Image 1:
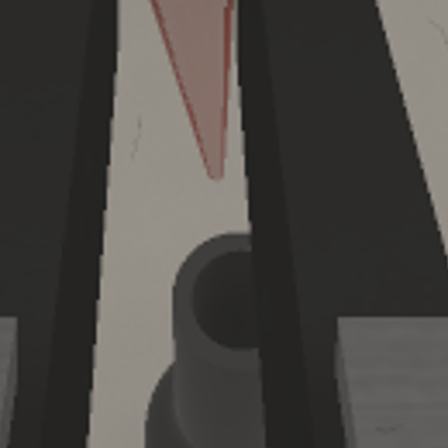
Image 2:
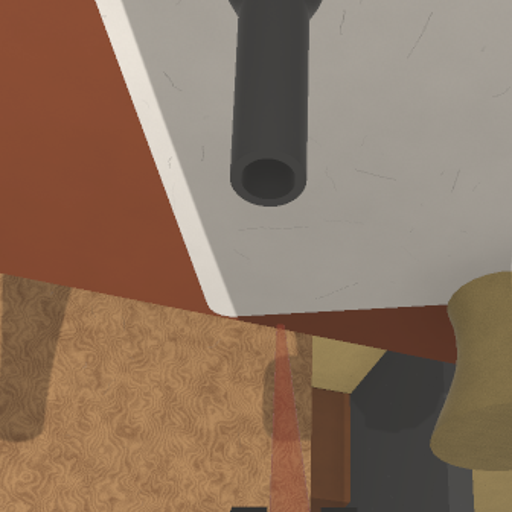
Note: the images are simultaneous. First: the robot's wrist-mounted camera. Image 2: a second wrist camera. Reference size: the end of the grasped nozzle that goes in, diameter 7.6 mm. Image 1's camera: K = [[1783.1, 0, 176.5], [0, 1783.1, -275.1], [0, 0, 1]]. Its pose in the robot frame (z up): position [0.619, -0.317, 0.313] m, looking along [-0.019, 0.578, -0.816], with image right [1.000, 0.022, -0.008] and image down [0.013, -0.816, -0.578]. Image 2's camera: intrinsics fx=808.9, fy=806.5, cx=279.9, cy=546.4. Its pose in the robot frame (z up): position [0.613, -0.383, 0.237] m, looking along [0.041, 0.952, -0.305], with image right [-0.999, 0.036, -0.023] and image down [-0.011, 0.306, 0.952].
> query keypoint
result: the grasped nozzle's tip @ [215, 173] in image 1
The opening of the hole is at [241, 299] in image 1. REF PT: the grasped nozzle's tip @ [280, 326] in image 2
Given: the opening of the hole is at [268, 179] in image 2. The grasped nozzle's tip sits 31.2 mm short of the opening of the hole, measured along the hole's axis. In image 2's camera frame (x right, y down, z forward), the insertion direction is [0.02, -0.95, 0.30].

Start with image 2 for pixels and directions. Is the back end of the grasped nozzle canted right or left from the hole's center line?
right

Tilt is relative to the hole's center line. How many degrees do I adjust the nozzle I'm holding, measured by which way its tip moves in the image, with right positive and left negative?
4°

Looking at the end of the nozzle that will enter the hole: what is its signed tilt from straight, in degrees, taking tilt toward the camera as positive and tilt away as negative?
2°

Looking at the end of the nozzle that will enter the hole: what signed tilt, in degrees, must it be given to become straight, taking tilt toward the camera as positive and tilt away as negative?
-2°

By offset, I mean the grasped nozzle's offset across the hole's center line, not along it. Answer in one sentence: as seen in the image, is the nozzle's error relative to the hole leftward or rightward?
Its error is rightward.

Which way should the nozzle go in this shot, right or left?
It should go left.

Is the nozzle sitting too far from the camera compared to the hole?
Yes
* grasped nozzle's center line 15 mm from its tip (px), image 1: [206, 100]
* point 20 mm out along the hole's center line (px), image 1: [245, 234]
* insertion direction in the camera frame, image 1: [0.01, 0.58, 0.82]
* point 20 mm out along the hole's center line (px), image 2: [265, 268]
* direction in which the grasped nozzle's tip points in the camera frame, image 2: [-0.04, -0.96, 0.26]
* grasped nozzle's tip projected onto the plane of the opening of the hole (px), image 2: [284, 186]
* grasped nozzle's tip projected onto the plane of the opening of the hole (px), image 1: [212, 282]
